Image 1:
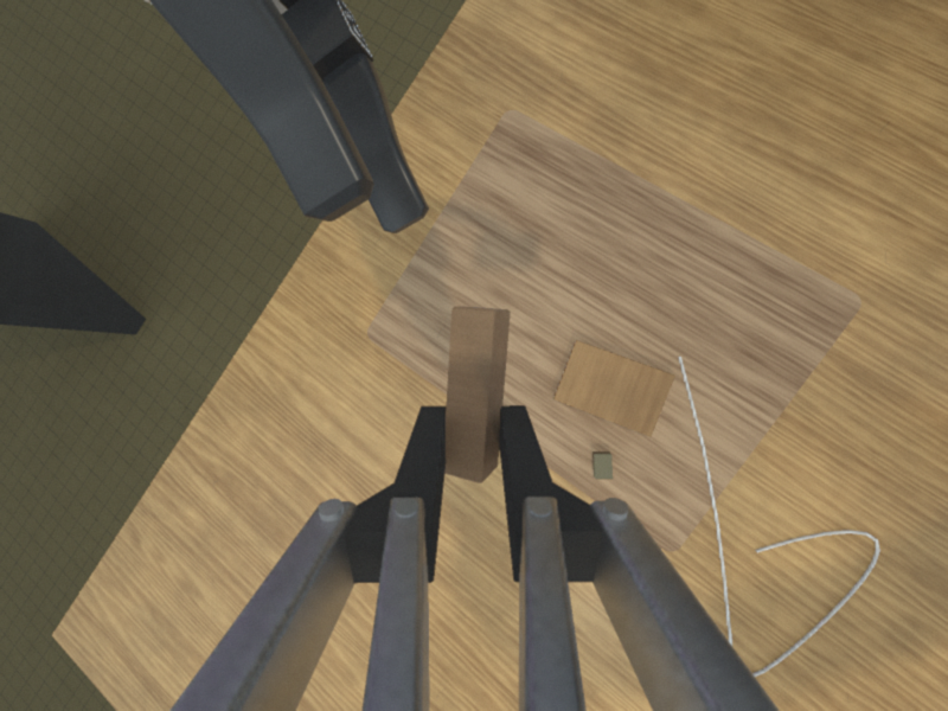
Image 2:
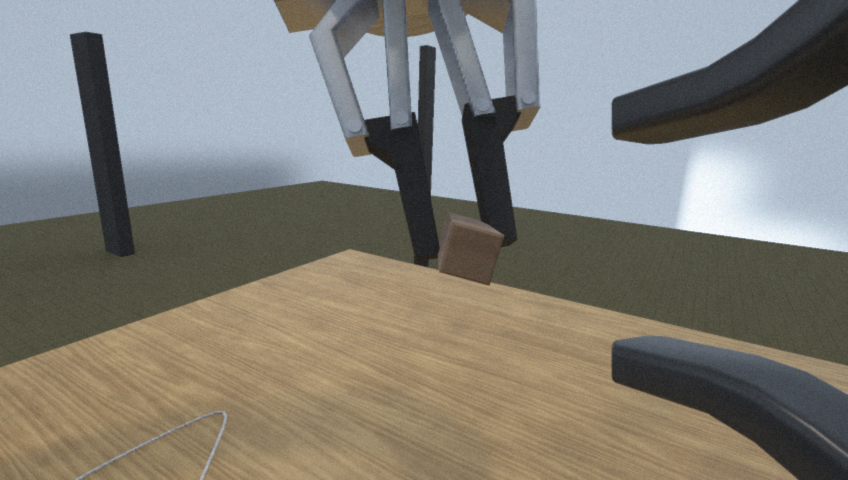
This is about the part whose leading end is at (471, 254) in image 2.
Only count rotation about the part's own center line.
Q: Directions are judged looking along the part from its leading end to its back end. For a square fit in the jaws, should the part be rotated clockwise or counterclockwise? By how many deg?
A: 25 deg counterclockwise
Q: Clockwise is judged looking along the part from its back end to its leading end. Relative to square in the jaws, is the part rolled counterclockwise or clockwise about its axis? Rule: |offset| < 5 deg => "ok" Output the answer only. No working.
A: counterclockwise
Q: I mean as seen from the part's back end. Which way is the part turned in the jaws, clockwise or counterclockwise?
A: counterclockwise
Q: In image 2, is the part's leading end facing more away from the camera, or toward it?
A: toward
